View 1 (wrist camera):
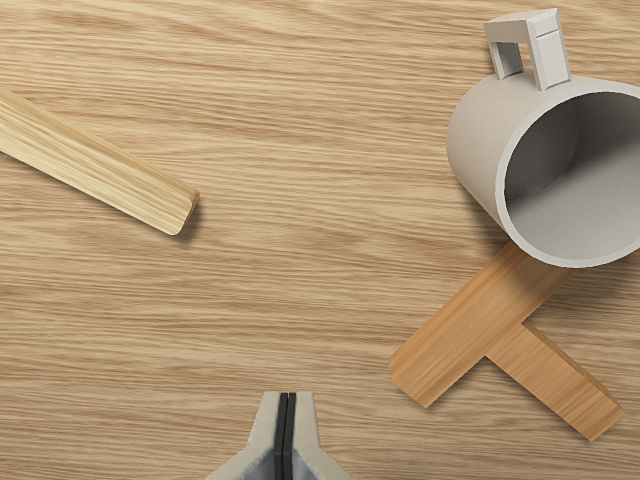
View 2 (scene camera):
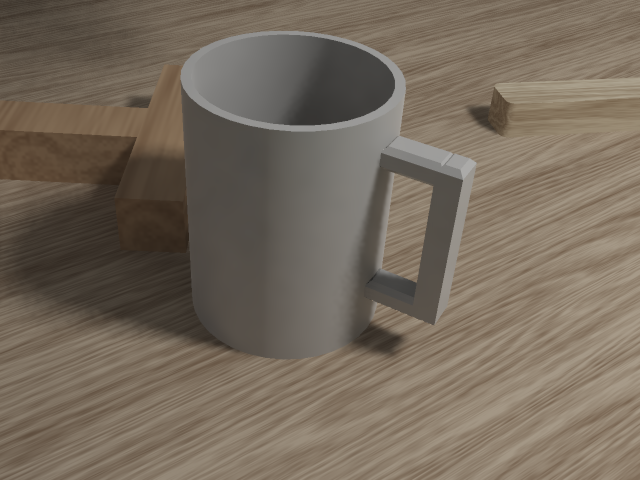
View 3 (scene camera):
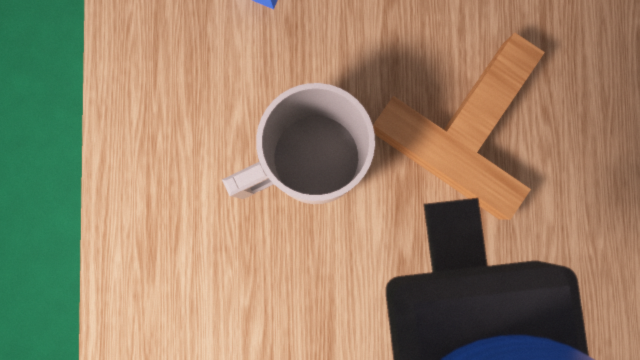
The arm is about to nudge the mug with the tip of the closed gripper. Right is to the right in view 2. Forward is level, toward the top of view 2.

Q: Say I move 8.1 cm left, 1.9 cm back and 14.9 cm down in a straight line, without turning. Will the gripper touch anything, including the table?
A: No.
